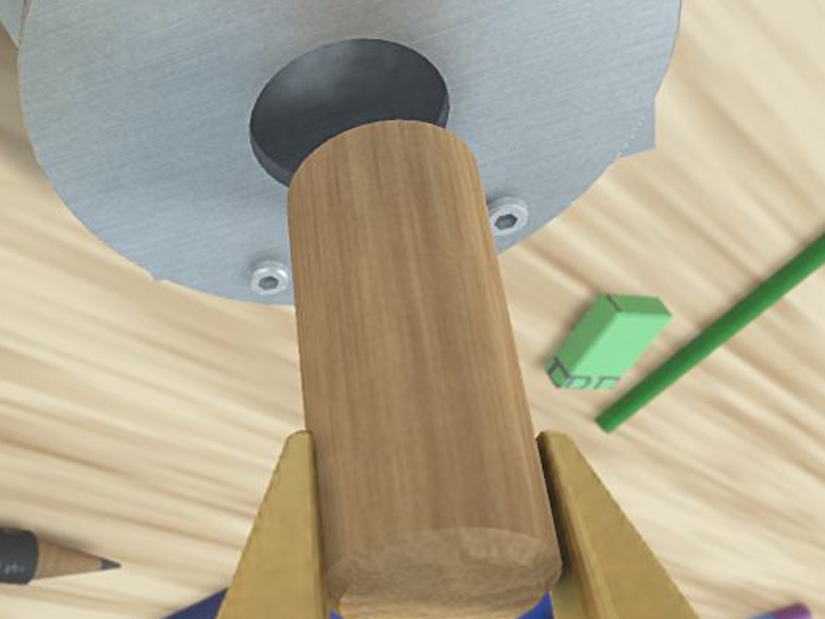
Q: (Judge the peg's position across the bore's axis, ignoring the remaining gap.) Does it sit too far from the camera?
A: Yes.
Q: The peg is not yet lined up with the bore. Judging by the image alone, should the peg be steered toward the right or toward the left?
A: Toward the left
